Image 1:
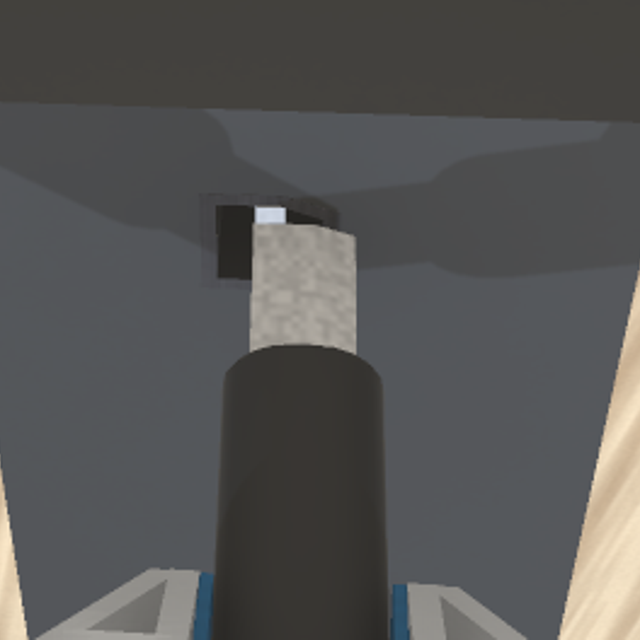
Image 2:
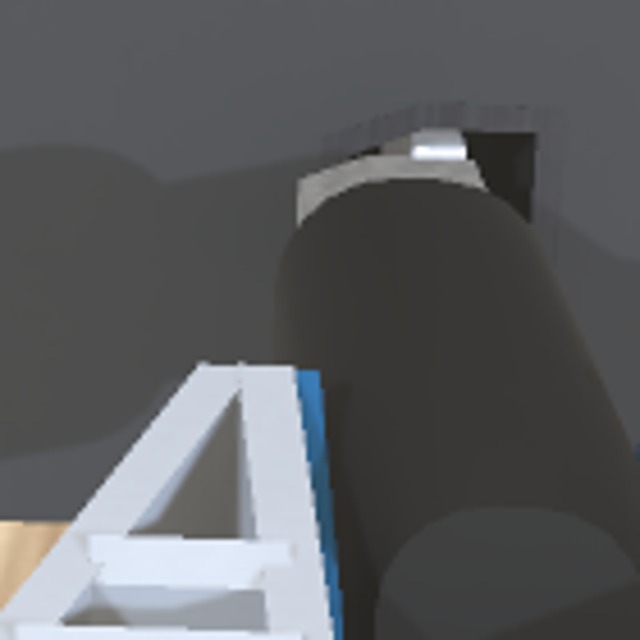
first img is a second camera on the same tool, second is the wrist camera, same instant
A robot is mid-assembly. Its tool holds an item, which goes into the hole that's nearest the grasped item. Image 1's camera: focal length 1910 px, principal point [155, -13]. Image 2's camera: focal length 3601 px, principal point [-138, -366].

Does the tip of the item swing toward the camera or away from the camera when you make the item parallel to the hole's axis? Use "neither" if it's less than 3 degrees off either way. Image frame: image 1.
neither
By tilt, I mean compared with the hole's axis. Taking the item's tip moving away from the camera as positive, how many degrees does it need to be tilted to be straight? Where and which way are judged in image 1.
2.4°
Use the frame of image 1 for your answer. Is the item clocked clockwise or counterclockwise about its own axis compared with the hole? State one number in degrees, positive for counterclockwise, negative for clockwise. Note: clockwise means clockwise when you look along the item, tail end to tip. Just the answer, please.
0.1
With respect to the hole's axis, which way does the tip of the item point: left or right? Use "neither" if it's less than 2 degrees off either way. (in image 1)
neither
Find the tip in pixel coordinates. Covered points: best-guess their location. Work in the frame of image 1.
[303, 255]
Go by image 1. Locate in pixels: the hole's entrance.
[269, 243]
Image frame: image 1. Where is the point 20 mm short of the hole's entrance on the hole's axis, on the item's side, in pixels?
[259, 477]
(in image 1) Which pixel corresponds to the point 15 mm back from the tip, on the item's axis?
[302, 434]
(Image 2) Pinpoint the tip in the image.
[381, 244]
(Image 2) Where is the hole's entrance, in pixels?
[438, 225]
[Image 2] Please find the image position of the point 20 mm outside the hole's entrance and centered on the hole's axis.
[502, 410]
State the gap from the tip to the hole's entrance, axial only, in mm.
1.4 mm
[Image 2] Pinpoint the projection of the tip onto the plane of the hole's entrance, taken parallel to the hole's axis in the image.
[378, 233]
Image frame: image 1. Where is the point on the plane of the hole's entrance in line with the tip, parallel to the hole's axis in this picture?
[304, 241]
